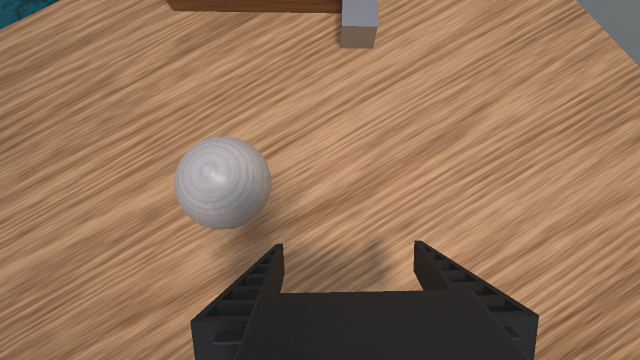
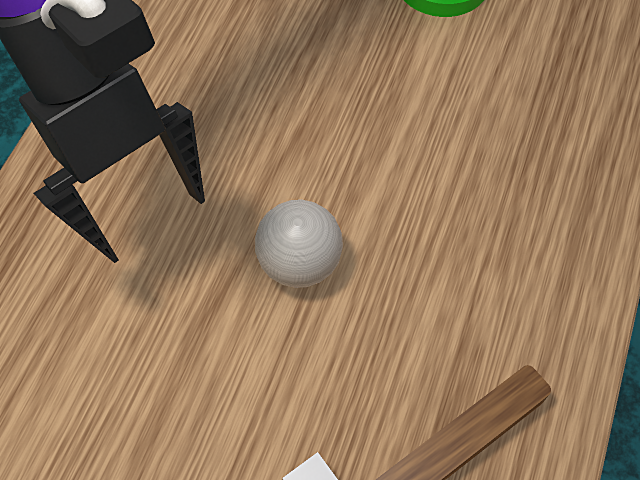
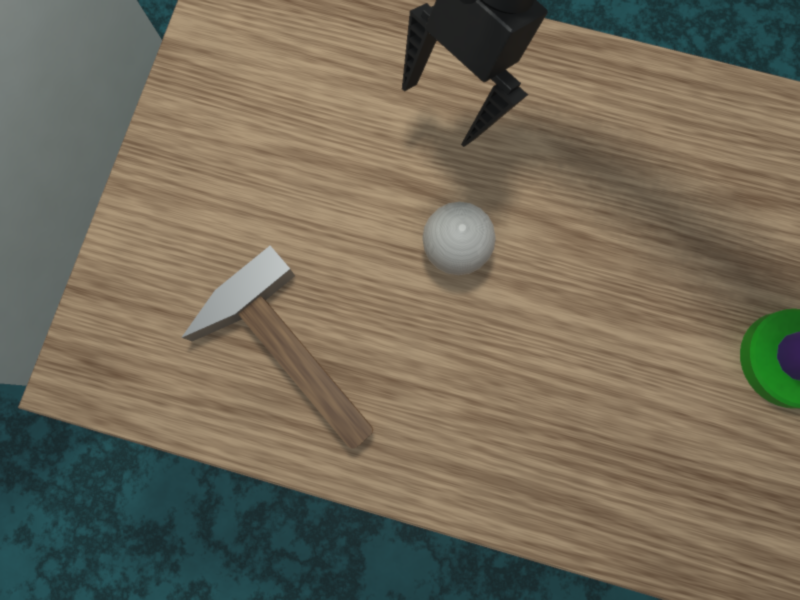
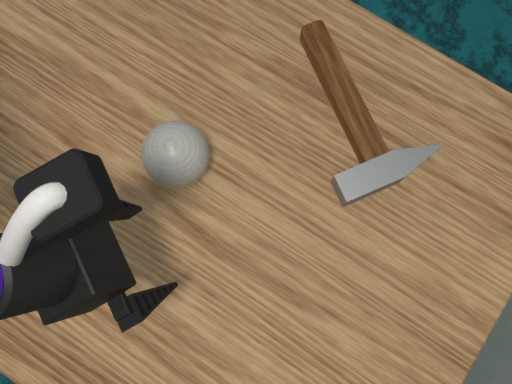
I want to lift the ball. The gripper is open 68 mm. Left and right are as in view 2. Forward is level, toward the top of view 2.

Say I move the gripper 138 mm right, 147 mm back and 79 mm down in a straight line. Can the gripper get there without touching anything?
No.
